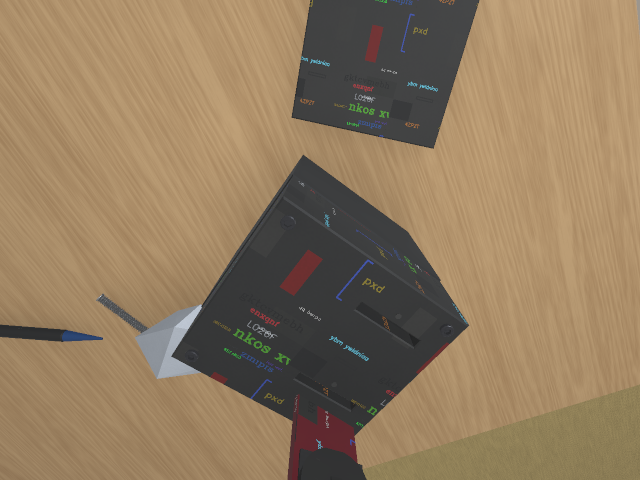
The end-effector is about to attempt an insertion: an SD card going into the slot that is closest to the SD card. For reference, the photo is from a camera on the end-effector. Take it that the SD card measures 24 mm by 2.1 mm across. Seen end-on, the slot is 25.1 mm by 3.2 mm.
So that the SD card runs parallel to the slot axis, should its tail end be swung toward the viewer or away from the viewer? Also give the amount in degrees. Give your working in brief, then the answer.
Leading end at [324, 412]
10 mm back along its center line: [325, 437]
If it were straight, that would be at [324, 438]
The difference has a component of 1.1 px toward the viewer
At about 2.31 px/mm, that's 1.1 / 2.31 = 0.5 mm
Its tail end leans asin(0.5 / 10) = 3° that way, so its leading end points away from the viewer
So: away, 3°
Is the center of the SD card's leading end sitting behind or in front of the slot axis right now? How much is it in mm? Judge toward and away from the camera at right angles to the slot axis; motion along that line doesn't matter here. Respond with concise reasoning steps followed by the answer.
Leading end at [324, 412], slot at [326, 392]
Gap along the axis ≈ 6.4 mm
Pushed straight in, it lands at [324, 398]
Its miss has a component of 5.6 px away from the viewer
Scale that way ≈ 2.16 px/mm
Offset = 5.6 / 2.16 = 2.6 mm
So: behind, 2.6 mm
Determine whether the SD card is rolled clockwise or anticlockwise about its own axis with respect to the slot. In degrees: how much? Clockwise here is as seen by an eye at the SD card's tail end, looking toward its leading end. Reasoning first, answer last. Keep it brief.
Across its leading end, its midline runs from [296, 395] to [351, 429]
Matched to the slot, that would run from [295, 396] to [352, 428]
So it's rolled about 2° clockwise
So: clockwise, 2°
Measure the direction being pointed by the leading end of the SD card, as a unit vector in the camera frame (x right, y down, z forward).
[-0.02, -0.31, 0.95]
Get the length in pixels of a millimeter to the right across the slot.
2.8
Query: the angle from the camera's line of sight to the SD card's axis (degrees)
44°
